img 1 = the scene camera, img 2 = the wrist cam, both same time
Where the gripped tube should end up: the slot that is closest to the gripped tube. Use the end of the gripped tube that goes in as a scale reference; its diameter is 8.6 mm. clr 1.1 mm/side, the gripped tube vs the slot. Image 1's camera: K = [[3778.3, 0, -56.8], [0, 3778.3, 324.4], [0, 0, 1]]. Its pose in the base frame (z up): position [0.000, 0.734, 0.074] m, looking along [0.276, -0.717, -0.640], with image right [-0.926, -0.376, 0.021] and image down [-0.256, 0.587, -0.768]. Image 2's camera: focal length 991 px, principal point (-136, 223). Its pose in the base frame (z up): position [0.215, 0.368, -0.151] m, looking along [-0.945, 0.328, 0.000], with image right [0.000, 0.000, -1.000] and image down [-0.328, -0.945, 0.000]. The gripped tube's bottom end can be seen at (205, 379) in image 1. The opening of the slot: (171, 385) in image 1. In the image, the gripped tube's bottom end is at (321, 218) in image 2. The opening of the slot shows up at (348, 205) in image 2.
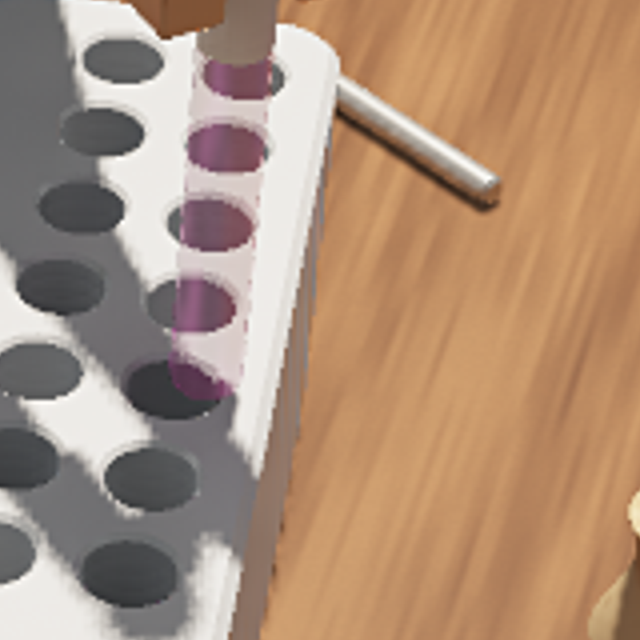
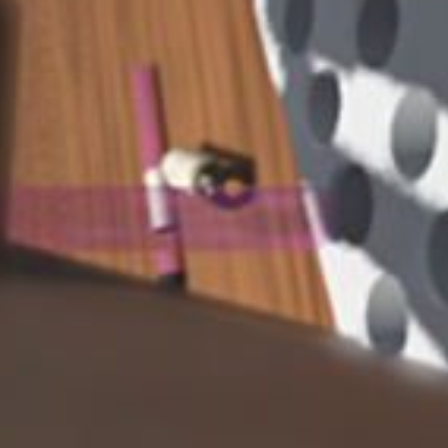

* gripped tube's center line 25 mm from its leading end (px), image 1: (220, 209)
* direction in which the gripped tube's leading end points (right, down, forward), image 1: [-0.02, 0.77, 0.64]
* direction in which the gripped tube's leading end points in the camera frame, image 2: [1.00, 0.00, 0.00]
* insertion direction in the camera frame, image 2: [1.00, 0.00, 0.00]
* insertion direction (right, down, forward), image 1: [-0.02, 0.77, 0.64]
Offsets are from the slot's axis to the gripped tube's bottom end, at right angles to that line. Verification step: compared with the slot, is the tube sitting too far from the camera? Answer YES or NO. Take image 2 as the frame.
YES
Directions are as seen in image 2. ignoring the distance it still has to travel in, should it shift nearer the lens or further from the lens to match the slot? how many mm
nearer the lens, 4 mm
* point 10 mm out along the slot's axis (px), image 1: (177, 319)
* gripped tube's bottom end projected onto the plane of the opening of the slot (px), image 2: (335, 218)
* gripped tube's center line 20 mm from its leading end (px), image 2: (169, 218)
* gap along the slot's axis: 2 mm
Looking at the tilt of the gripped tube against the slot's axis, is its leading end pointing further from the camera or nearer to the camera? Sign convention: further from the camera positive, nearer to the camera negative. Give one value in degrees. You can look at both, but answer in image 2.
0
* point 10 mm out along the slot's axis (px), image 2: (271, 205)
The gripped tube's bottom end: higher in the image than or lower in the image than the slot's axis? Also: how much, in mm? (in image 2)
2 mm lower
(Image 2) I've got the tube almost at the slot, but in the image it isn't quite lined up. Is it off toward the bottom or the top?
bottom
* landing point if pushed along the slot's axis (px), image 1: (204, 392)
